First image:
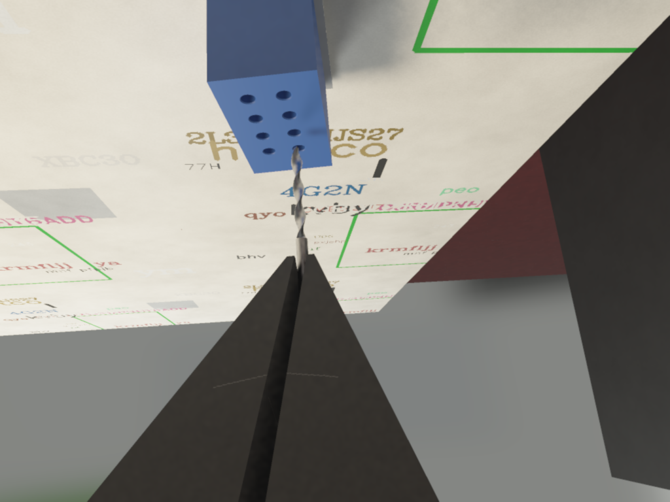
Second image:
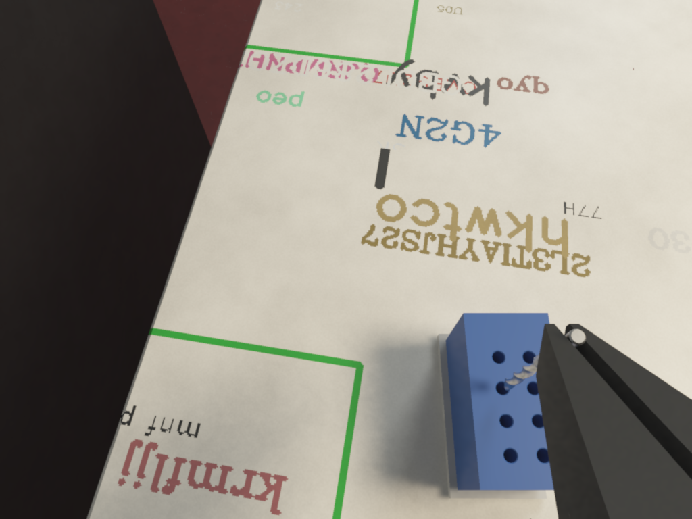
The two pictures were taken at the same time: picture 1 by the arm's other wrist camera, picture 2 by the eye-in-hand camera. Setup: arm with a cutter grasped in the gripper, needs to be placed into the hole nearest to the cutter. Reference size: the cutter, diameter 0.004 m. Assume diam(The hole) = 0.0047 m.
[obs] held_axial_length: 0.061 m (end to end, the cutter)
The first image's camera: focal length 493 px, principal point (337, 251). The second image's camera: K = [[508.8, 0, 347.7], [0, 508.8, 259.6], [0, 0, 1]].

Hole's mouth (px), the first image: (294, 133)
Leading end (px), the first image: (296, 149)
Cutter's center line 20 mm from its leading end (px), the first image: (299, 200)
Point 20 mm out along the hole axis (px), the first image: (297, 183)
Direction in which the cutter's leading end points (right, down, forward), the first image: [-0.08, -0.95, 0.29]
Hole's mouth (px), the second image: (502, 388)
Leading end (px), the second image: (506, 384)
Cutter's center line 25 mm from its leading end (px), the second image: (529, 369)
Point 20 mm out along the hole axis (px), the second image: (519, 377)
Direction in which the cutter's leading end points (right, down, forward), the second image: [0.00, 0.42, 0.91]
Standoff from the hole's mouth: 6.5 mm
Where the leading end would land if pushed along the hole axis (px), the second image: (501, 388)
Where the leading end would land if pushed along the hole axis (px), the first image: (295, 133)

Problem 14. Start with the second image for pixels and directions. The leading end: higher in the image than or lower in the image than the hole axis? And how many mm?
Higher, 0.1 mm
